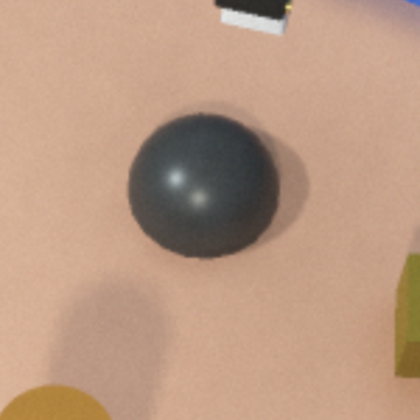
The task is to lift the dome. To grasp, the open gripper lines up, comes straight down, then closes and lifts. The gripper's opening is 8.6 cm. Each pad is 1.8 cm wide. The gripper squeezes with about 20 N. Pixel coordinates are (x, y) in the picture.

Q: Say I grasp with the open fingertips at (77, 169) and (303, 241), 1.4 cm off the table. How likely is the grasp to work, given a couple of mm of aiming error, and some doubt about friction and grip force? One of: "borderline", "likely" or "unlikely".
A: borderline
